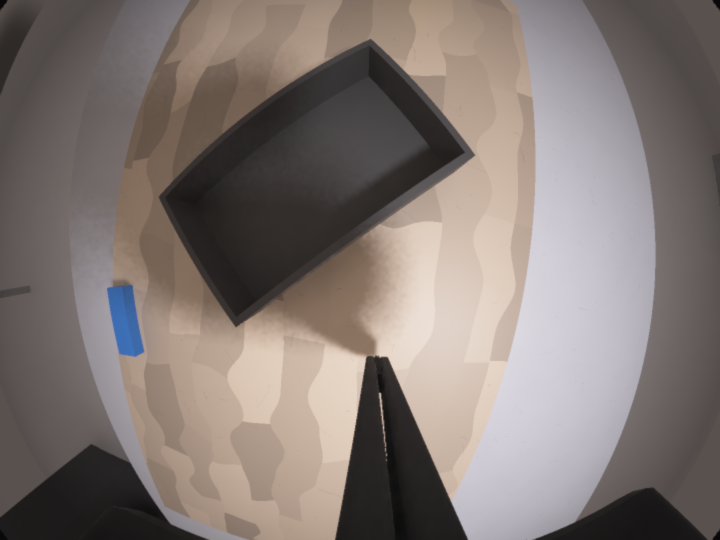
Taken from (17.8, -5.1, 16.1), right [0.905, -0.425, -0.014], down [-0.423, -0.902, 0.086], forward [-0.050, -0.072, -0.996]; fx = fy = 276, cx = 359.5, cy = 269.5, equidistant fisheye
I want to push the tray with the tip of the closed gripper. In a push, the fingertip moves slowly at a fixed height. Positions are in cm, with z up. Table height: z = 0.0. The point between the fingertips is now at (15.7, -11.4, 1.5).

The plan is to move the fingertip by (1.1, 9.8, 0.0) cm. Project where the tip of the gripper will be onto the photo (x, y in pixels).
(319, 196)

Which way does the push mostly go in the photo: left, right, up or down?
up

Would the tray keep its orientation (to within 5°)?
Yes

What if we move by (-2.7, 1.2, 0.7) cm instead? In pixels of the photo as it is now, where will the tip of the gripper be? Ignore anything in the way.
(323, 368)

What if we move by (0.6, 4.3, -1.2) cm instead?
(355, 290)

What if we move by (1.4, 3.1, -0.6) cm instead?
(376, 304)

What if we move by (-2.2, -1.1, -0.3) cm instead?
(351, 389)
